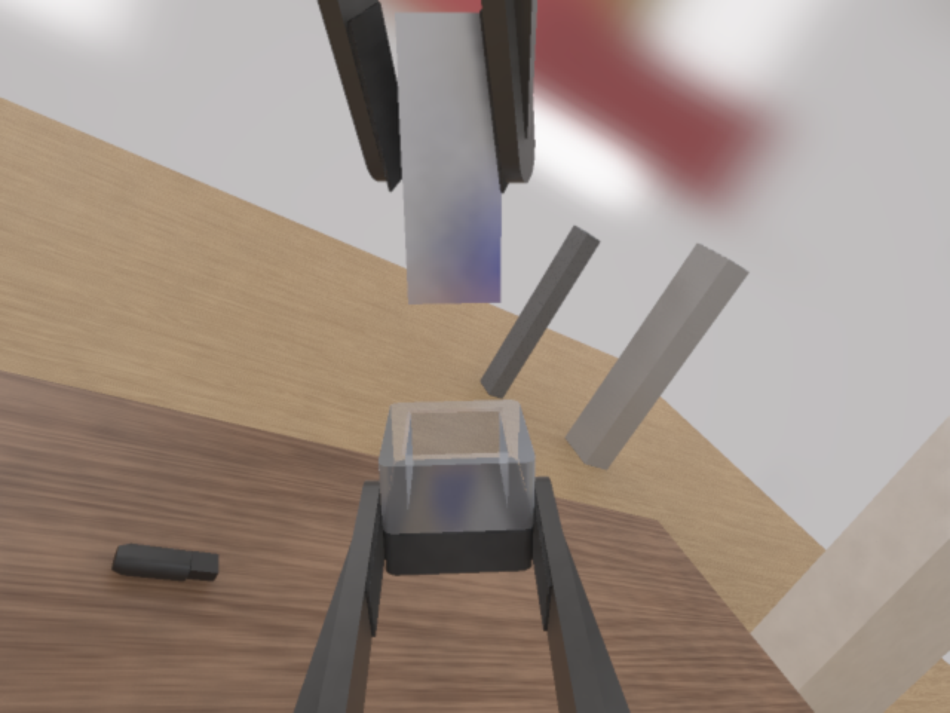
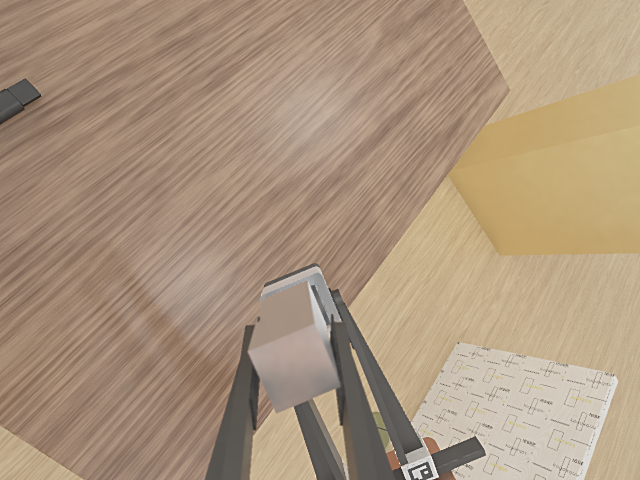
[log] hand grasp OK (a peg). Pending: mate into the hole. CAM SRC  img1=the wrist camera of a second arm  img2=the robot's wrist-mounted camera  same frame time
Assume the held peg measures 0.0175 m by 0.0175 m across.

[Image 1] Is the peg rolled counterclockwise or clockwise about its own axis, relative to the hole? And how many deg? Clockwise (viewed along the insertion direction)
0°

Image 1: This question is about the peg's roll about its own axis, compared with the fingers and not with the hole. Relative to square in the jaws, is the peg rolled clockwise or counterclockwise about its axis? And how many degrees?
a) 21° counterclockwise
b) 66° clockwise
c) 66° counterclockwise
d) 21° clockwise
a

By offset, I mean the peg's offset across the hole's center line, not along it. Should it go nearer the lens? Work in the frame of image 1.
Yes

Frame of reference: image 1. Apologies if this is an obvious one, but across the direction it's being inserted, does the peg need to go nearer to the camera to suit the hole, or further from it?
nearer

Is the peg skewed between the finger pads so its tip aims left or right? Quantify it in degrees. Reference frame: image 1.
0°

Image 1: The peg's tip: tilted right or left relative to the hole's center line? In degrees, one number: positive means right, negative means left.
0
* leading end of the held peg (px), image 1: [454, 293]
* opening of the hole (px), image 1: [456, 429]
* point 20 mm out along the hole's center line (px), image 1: [454, 333]
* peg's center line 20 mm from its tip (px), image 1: [452, 190]
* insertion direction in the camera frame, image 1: [0.01, 0.95, 0.33]
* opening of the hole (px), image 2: [302, 313]
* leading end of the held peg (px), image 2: [294, 311]
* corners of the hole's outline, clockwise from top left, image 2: [272, 302], [314, 285], [331, 325], [290, 342]
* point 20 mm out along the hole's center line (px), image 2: [303, 329]
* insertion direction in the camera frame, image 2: [-0.07, -0.12, 0.99]
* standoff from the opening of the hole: 26 mm
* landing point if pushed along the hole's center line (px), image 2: [294, 293]
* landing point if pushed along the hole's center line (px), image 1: [456, 409]

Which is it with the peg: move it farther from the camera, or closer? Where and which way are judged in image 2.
Move it farther from the camera, 9 mm.

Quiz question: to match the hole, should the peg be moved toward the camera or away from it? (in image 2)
Away from it
